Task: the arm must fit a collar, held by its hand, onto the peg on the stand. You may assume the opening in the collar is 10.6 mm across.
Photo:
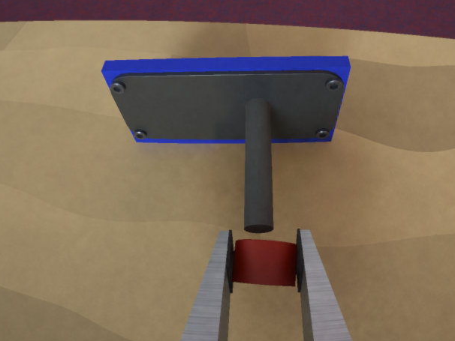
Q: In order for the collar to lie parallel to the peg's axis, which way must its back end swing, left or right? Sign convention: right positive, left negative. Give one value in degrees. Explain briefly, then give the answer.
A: Leading end at (266, 243)
10 mm back along its center line: (264, 271)
If it were straight, that would be at (267, 271)
The difference has a component of 2.8 px left
At about 3.05 px/mm, that's 2.8 / 3.05 = 0.9 mm
Its back end leans asin(0.9 / 10) = 5° that way, so its leading end points right
Answer: 5

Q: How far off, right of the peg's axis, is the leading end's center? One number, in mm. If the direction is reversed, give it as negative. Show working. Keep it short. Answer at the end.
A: Leading end at (266, 243), peg at (258, 229)
Gap along the axis ≈ 5.0 mm
Pushed straight on, it lands at (266, 229)
Its miss has a component of 7.7 px right
Scale that way ≈ 2.93 px/mm
Offset = 7.7 / 2.93 = 2.6 mm
Answer: 2.6

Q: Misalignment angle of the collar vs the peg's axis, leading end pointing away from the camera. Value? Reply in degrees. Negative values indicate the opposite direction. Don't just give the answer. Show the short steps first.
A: Leading end at (266, 243)
10 mm back along its center line: (264, 271)
If it were straight, that would be at (267, 271)
The difference has a component of 0.9 px farther from the camera
At about 0.55 px/mm, that's 0.9 / 0.55 = 1.6 mm
Its back end leans asin(1.6 / 10) = 9° that way, so its leading end points closer to the camera
Answer: -9
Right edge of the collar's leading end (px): (297, 245)
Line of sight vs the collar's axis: 84°
